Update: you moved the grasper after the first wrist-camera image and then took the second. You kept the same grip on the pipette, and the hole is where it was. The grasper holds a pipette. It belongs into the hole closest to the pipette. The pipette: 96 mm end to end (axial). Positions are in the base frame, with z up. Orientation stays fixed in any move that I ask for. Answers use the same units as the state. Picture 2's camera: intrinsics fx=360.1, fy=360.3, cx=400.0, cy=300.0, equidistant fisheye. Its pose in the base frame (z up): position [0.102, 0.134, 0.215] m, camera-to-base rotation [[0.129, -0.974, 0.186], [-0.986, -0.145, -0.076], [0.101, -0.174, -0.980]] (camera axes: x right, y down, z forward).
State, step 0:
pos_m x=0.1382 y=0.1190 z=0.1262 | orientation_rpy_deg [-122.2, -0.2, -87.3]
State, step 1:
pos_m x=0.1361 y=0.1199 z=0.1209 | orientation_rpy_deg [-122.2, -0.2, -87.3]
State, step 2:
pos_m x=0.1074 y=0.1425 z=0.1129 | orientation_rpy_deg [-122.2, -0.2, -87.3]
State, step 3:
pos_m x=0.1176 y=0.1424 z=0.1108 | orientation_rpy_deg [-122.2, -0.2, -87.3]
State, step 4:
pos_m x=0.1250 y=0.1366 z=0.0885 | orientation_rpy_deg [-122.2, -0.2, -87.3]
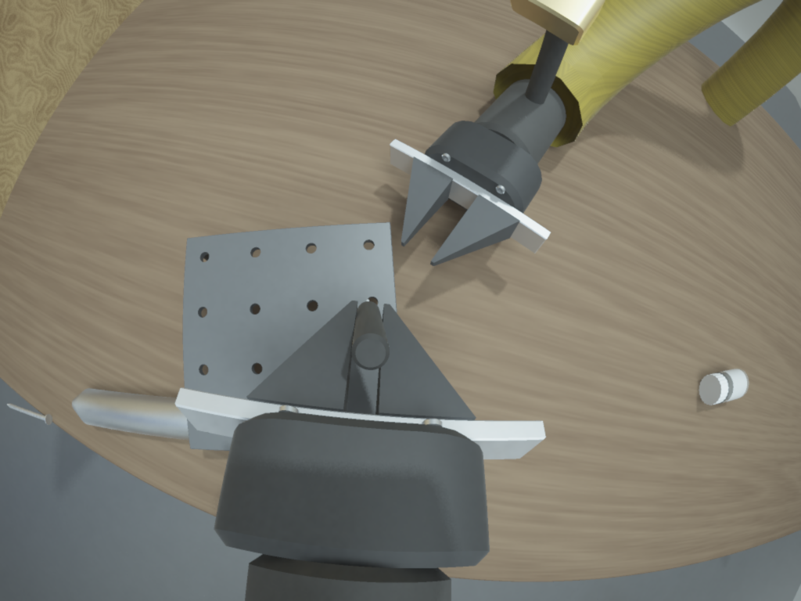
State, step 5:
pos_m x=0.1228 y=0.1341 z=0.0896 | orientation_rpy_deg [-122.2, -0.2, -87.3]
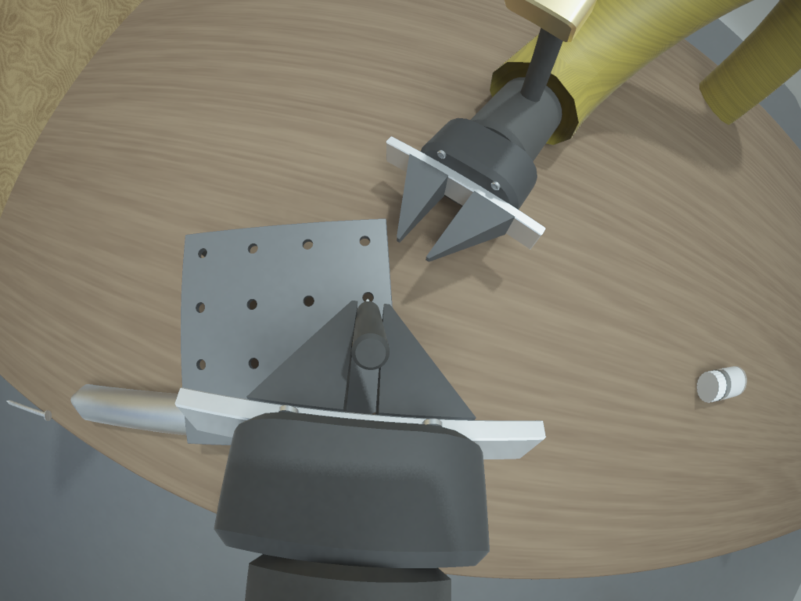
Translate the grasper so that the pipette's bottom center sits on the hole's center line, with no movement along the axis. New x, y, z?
x=0.1245 y=0.1342 z=0.0896
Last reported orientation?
[-122.2, -0.2, -87.3]
